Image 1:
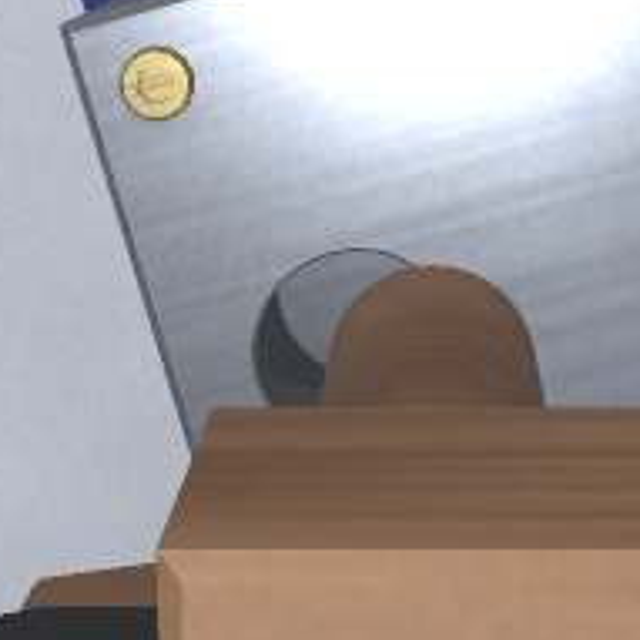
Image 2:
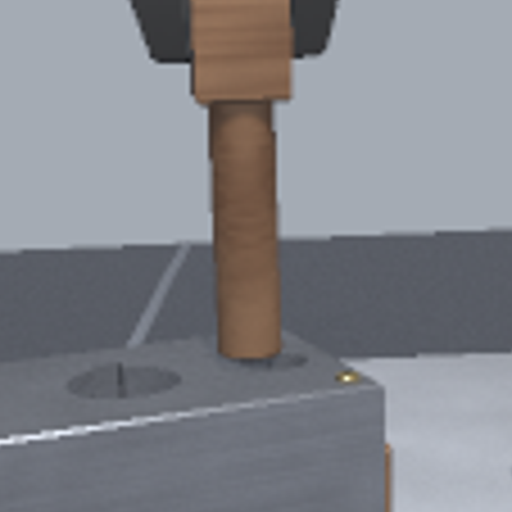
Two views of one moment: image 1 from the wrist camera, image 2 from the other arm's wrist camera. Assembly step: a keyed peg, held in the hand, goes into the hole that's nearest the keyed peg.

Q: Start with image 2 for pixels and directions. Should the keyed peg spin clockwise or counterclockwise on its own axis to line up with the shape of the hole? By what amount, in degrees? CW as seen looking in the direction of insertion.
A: 15.4° counterclockwise
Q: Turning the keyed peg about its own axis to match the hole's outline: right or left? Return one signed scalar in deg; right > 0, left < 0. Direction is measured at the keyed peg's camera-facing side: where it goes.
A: 15.4
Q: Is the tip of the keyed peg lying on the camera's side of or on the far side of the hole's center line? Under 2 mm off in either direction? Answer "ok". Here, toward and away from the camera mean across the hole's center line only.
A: ok
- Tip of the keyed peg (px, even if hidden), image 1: (432,364)
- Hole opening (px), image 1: (358,354)
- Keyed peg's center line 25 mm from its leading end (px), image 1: (432,453)
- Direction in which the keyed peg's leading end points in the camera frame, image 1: [0.00, -0.22, 0.98]
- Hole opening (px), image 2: (273,361)
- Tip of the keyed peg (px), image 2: (250,353)
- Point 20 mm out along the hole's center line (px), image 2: (270,272)
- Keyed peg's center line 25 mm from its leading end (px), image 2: (245,241)
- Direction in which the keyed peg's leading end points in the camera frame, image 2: [0.03, 0.97, 0.24]
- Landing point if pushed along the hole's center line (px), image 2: (250,362)
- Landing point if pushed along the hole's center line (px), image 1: (432,358)
